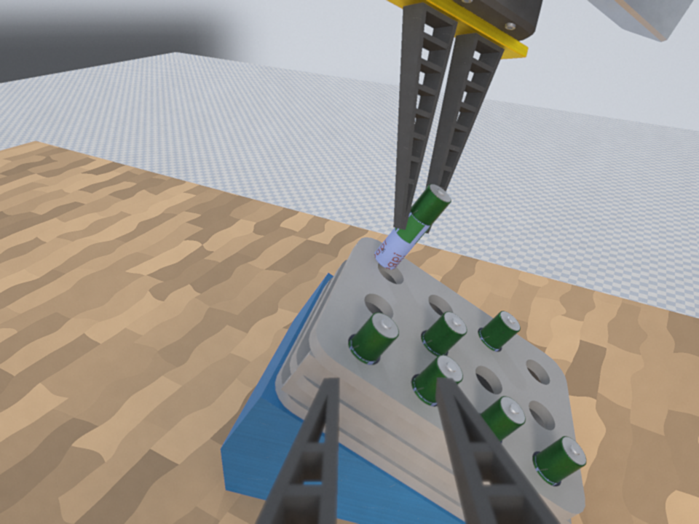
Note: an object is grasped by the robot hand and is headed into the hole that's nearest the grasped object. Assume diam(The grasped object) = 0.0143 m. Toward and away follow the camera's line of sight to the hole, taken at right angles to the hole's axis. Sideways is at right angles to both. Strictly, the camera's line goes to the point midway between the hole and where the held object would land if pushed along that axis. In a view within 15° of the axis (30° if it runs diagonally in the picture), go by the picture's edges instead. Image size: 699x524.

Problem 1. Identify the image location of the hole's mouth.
[390, 272]
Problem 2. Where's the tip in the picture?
[384, 260]
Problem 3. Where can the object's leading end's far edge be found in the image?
[388, 255]
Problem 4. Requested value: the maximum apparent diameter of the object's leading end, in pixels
26 px
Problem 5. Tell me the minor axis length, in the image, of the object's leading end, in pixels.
12 px
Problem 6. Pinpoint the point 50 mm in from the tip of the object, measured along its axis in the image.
[440, 192]
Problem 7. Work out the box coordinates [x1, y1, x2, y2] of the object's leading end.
[374, 251, 395, 270]
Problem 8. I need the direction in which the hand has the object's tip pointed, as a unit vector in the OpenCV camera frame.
[-0.52, 0.67, 0.53]
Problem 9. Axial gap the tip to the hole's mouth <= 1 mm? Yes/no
yes
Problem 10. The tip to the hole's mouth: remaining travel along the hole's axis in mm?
0.3 mm
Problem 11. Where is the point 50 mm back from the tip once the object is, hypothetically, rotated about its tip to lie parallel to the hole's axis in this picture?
[439, 192]
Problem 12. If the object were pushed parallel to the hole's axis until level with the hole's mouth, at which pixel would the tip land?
[384, 260]
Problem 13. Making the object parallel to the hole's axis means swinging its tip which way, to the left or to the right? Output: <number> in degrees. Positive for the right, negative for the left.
1
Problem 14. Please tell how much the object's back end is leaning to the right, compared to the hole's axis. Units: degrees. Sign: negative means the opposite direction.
1
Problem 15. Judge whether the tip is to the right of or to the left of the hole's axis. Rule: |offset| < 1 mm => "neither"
left
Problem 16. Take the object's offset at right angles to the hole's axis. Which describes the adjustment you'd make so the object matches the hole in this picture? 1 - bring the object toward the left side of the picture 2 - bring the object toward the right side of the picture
2
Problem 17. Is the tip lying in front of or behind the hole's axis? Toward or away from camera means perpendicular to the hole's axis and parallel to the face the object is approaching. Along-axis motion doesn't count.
behind
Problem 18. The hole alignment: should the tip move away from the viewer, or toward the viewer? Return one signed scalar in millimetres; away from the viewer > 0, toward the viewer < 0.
-5.7
